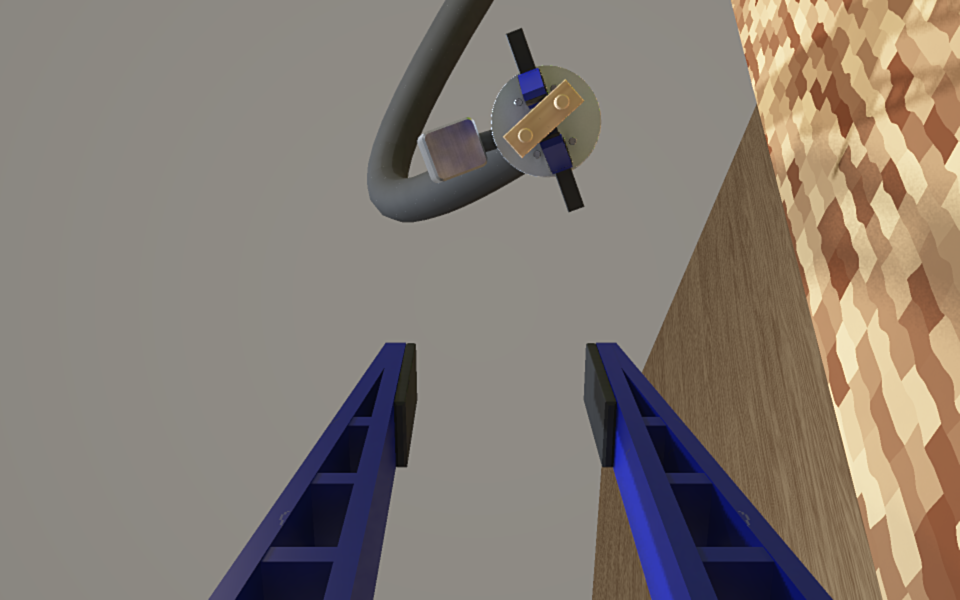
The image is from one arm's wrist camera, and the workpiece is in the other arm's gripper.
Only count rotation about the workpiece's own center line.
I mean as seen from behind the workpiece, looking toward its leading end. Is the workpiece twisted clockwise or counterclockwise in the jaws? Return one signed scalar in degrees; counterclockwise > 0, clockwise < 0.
-22
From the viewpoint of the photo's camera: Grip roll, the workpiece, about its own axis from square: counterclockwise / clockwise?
counterclockwise
